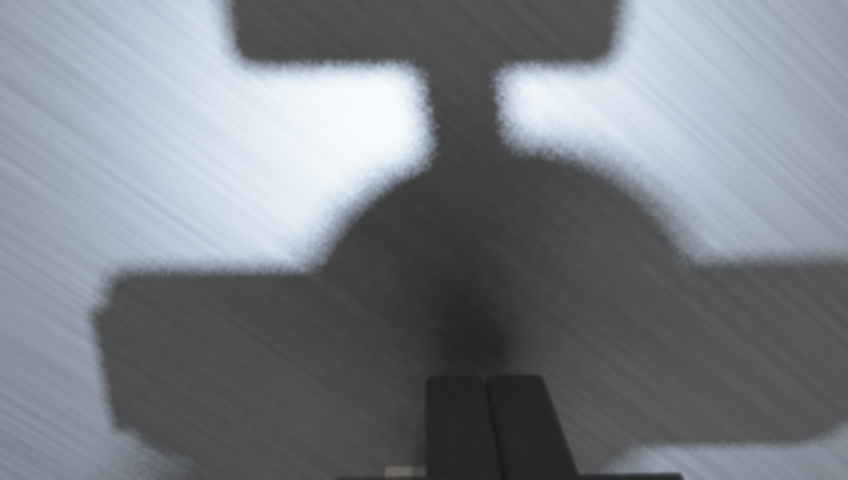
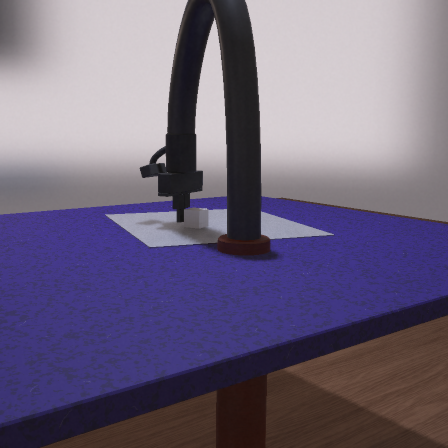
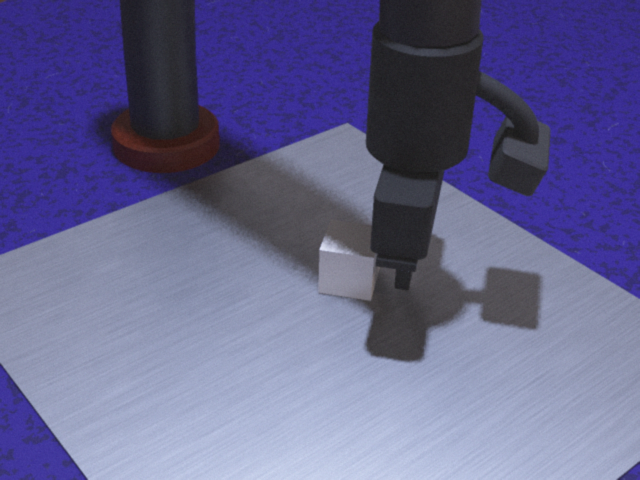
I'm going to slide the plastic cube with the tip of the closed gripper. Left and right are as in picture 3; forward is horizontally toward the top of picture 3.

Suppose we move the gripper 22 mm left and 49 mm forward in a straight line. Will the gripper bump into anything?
Yes
